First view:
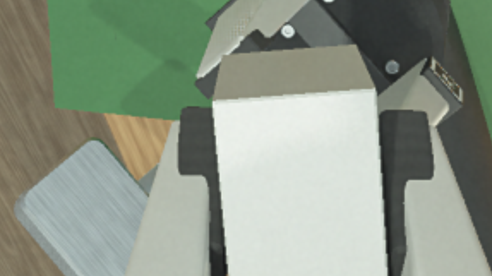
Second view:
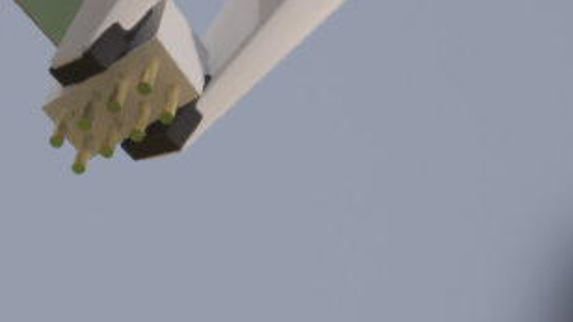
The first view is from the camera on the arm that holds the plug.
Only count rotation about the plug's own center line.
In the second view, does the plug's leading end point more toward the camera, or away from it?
Toward
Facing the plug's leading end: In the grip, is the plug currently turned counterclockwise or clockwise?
Clockwise
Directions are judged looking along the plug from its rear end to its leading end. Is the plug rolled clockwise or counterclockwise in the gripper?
Counterclockwise
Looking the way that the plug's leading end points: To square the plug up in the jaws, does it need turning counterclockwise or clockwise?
Clockwise
